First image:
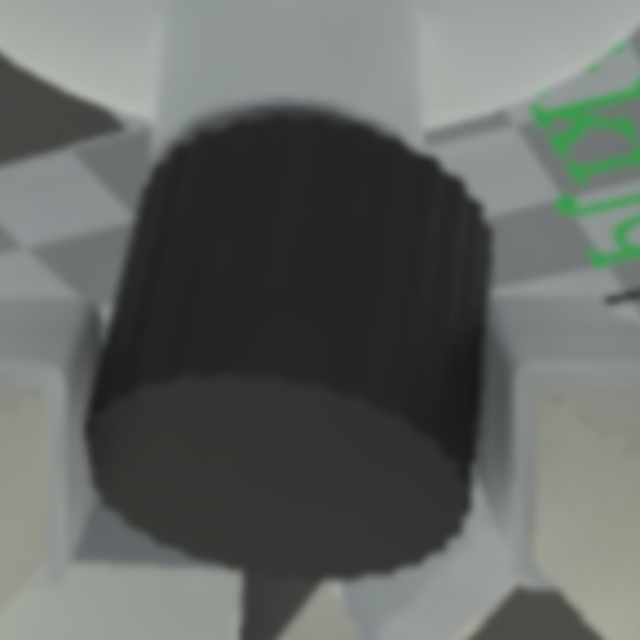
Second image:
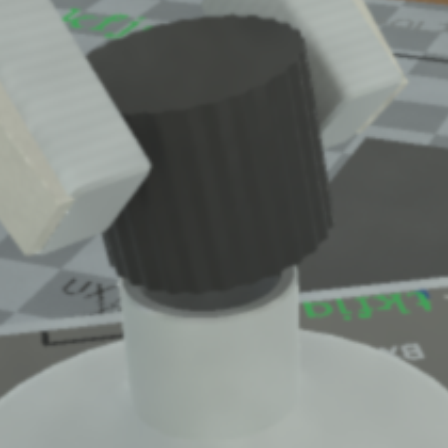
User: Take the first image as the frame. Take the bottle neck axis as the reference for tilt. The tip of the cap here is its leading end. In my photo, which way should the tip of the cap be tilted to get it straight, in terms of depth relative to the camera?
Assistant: Toward the camera
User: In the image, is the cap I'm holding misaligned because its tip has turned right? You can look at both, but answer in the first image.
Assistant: Yes
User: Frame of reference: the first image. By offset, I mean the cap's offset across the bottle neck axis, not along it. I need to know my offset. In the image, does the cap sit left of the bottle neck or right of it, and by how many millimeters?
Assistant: Right of it, 2.1 mm
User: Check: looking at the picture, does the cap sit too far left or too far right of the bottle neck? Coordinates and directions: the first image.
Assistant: Too far right
